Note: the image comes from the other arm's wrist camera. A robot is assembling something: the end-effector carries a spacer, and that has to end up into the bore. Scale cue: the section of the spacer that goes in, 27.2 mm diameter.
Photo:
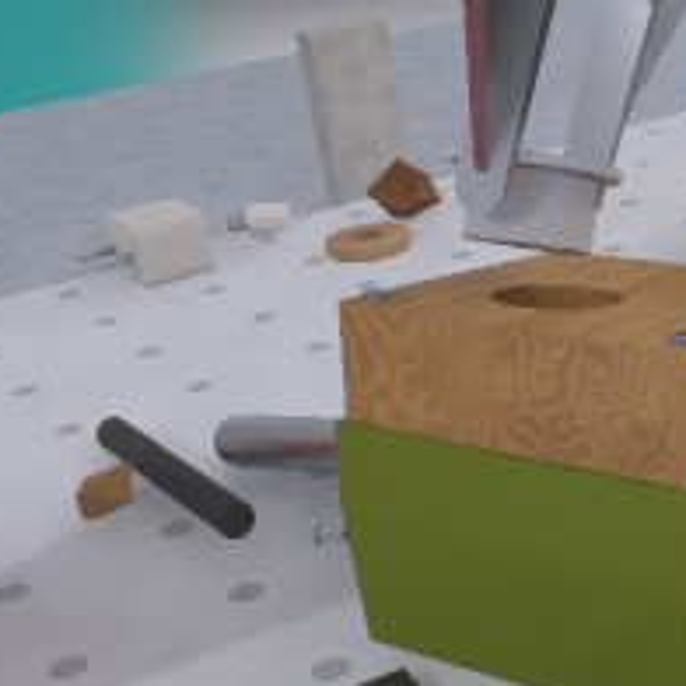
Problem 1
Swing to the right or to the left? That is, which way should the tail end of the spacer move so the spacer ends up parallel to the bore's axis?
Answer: Left
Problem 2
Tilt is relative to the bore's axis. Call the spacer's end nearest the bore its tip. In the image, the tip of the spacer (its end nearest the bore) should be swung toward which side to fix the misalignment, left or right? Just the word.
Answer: right
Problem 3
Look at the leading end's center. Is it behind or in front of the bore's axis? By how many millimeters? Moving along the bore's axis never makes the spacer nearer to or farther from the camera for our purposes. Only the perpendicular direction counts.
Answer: Unclear from this view: somewhere between 0.0 mm and 17.0 mm behind. I'd look again from closer, or from another side.
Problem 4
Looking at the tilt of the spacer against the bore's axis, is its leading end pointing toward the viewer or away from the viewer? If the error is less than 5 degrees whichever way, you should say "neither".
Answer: Toward
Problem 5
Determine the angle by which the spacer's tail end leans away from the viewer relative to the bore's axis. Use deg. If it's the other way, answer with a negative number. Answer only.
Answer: +11
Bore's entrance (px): [557, 296]
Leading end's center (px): [526, 245]
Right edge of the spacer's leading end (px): [591, 254]
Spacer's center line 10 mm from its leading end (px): [532, 196]
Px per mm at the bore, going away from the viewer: 0.9
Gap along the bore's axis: 9.7 mm
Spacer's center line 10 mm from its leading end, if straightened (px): [526, 195]
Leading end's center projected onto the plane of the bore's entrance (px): [527, 293]
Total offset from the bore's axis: 7.2 mm
